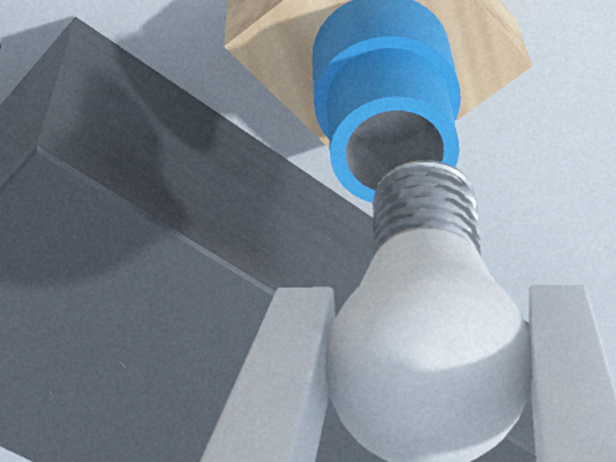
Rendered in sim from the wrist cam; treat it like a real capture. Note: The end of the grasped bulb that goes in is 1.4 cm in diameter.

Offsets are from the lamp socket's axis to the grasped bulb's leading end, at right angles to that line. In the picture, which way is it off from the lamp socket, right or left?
right
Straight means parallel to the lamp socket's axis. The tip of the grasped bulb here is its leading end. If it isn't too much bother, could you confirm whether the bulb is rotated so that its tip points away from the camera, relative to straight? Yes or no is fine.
No
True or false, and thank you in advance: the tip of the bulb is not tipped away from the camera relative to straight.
True
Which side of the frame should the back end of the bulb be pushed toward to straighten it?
Right
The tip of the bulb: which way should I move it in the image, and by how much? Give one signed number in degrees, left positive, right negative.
5°
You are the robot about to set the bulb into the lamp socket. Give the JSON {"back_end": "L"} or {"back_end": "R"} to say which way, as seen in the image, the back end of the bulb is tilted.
{"back_end": "L"}
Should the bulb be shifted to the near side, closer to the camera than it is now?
No
